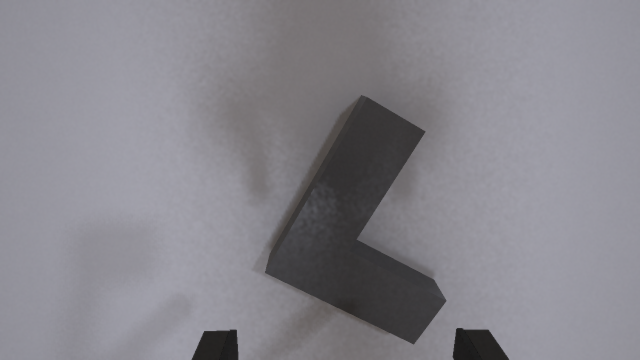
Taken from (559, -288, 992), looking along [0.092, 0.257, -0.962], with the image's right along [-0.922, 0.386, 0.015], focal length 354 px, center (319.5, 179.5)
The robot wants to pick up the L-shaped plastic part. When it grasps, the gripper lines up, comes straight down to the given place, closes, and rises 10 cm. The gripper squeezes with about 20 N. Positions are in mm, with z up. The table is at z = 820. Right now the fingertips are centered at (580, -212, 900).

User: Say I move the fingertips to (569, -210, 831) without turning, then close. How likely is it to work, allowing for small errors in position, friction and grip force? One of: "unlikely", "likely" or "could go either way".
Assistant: unlikely

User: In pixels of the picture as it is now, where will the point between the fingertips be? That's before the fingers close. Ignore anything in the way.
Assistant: (356, 238)

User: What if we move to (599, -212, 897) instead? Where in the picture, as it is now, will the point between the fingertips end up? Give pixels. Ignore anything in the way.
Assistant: (291, 354)

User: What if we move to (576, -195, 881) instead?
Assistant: (369, 337)

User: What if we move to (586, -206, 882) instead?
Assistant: (332, 324)

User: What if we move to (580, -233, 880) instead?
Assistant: (319, 255)
